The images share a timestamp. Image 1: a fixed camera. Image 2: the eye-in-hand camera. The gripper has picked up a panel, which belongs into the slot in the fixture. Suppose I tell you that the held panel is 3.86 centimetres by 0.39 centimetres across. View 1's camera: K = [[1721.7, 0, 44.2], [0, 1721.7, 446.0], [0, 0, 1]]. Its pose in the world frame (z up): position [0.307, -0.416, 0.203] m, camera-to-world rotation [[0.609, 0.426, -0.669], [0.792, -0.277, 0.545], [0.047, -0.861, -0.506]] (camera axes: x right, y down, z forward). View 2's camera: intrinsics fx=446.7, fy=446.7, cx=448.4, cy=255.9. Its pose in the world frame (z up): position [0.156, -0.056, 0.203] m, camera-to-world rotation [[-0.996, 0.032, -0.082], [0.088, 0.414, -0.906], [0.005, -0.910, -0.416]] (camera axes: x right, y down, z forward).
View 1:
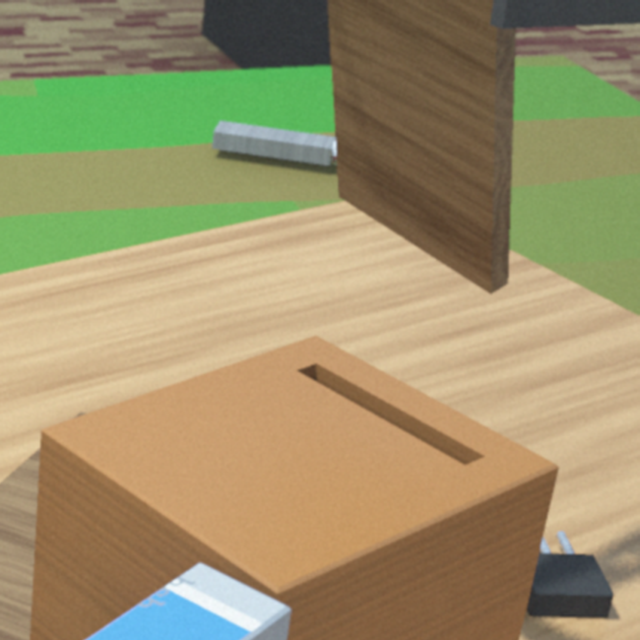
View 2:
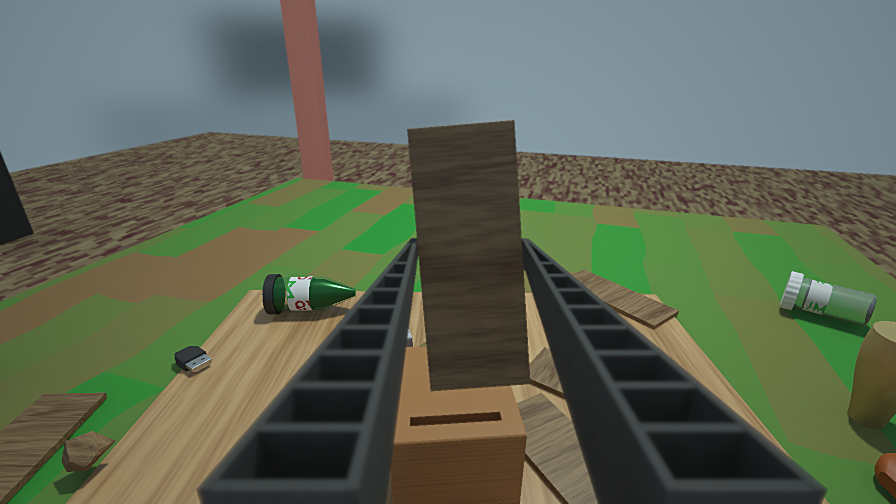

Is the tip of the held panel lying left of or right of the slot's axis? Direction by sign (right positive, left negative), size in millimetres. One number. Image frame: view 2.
9.6

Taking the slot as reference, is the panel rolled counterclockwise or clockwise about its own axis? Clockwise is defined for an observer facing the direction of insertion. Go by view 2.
Clockwise

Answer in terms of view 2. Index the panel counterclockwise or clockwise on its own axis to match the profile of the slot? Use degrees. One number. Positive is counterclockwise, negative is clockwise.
5

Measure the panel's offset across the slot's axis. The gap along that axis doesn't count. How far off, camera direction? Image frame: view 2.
9.9 mm too close to the camera.

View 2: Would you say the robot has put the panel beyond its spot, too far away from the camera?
No

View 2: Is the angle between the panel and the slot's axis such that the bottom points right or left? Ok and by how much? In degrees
6° right

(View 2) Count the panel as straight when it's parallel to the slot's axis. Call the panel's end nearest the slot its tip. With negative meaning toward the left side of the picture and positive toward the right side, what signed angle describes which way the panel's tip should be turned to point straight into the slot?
-6°

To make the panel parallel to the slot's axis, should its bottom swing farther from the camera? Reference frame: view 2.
Yes

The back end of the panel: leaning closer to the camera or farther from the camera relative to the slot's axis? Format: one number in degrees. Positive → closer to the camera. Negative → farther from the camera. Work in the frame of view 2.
-17

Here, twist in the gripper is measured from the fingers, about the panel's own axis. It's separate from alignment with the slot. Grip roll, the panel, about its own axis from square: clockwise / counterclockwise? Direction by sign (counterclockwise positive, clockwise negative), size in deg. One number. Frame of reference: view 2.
-1
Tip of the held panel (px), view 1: (420, 239)
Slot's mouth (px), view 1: (387, 411)
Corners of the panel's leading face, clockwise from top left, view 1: (338, 197), (355, 188), (508, 284), (490, 295)
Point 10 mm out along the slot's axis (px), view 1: (395, 361)
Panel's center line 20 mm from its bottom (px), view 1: (418, 144)
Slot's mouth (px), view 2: (455, 418)
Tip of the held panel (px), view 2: (480, 385)
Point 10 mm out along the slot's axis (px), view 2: (456, 401)
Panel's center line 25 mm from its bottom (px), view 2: (475, 323)
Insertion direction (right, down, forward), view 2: [0.00, 0.91, 0.42]
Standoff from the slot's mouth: 27.2 mm
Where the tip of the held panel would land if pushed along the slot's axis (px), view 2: (477, 437)
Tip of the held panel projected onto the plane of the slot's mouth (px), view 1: (396, 377)

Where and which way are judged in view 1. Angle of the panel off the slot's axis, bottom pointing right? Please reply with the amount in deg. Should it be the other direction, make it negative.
8

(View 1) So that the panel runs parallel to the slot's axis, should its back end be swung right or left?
Right
